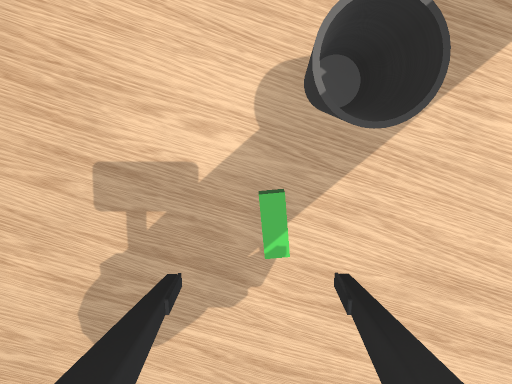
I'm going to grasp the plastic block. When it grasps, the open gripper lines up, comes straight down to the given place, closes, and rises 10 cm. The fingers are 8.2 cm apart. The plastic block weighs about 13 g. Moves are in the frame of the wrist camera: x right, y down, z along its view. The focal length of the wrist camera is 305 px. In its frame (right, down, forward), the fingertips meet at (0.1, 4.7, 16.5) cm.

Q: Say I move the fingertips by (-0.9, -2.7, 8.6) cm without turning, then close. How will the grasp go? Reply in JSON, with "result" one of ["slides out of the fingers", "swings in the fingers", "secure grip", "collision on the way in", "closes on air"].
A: {"result": "secure grip"}

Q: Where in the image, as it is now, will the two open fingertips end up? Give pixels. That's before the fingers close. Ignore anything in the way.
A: (196, 216) and (296, 216)

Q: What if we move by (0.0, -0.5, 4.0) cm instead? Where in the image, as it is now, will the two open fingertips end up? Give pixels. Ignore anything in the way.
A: (196, 254) and (318, 254)

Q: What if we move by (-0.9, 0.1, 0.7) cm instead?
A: (169, 277) and (314, 277)
